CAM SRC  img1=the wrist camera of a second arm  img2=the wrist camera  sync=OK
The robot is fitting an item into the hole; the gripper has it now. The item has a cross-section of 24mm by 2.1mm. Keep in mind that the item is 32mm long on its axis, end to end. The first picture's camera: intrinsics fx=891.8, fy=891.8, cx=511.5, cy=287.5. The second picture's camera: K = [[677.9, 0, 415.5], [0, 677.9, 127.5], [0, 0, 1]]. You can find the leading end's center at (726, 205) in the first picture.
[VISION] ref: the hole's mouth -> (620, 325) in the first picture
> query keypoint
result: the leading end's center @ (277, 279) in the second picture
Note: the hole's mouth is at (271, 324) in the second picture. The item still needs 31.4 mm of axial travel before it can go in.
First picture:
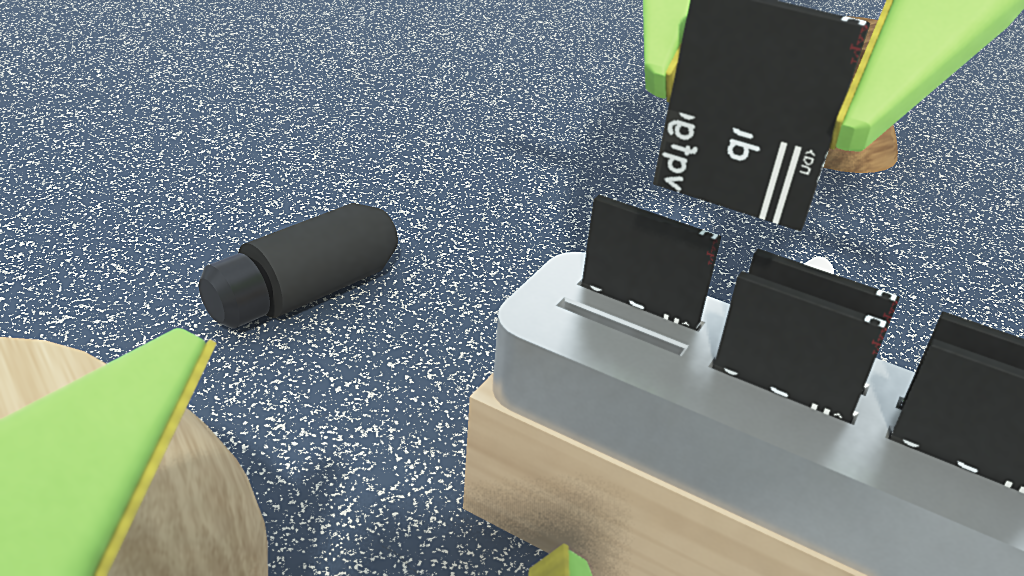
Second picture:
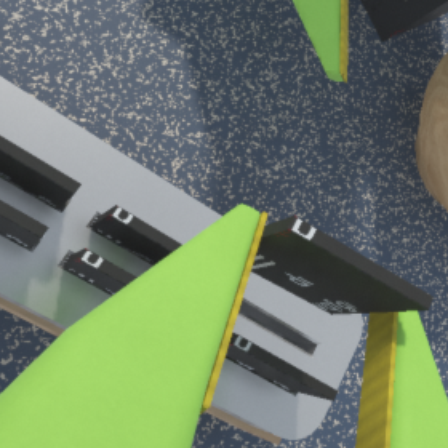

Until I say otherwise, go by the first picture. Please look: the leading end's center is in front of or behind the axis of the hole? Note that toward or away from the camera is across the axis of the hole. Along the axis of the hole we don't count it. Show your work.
The first picture: leading end at (726, 205), hole at (620, 325)
The second picture: leading end at (277, 279), hole at (271, 324)
Let g be the gap along the axis, d the offset away from the first picture's camera, and s the offset to the right in the first picture
s ≈ 13.1 mm
In the first picture it looks 21.5 mm out along the axis: 0.8 g + 0.59 d - 0.03 s = 21.5
In the second picture it looks -7.5 mm across the axis (down is positive): 0.99 d - 0.15 s = -7.5
Solving: g = 31.5 mm, d = -5.6 mm
Answer: in front
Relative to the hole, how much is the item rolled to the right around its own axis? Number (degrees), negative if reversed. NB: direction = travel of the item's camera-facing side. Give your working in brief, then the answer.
Across its leading end, its midline runs from (654, 182) to (802, 229)
Matched to the hole, that would run from (656, 180) to (801, 230)
So it's rolled about 3° to the right
Answer: 3
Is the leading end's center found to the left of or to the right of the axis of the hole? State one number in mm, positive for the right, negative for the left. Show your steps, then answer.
Leading end at (726, 205), hole at (620, 325)
Gap along the axis ≈ 31.4 mm
Pushed straight in, it lands at (689, 359)
Its miss has a component of 73.8 px to the right
Scale that way ≈ 5.61 px/mm
Offset = 73.8 / 5.61 = 13.2 mm
Answer: 13.2
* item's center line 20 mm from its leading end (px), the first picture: (757, 85)
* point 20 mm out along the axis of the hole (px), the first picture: (637, 233)
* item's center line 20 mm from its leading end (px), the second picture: (327, 271)
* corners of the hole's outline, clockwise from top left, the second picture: (227, 291), (318, 344), (313, 355), (221, 302)
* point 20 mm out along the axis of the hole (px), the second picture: (309, 326)
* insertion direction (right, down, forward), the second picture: [-0.55, 0.21, 0.81]
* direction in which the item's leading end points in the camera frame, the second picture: [-0.54, 0.24, 0.81]
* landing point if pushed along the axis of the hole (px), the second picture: (221, 284)
